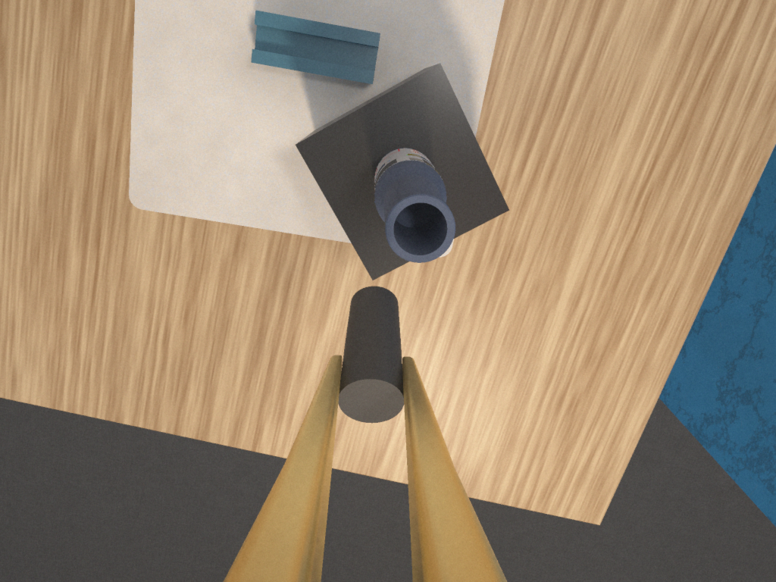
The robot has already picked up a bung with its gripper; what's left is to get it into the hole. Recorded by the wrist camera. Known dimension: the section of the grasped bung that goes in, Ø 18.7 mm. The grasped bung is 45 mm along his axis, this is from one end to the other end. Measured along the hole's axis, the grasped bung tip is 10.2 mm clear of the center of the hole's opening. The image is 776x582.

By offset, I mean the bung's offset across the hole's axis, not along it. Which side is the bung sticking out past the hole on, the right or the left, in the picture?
left

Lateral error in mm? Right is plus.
-19.6 mm

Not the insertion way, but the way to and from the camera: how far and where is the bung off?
23.0 mm too far from the camera

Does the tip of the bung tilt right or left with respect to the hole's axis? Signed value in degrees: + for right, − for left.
+4

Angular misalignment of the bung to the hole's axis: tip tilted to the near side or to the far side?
near side

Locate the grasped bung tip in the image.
x=374, y=304

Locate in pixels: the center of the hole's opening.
x=420, y=229

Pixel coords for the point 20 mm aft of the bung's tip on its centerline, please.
x=373, y=343

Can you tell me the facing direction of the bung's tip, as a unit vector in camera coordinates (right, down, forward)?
[0.00, -0.63, 0.78]

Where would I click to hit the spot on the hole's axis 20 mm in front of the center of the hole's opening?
x=424, y=243

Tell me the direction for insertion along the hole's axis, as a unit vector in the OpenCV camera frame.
[-0.02, -0.32, 0.95]

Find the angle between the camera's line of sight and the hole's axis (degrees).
14

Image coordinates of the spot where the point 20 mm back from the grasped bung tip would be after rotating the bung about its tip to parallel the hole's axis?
x=374, y=325

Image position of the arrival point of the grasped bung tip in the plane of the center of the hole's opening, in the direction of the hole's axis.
x=374, y=295
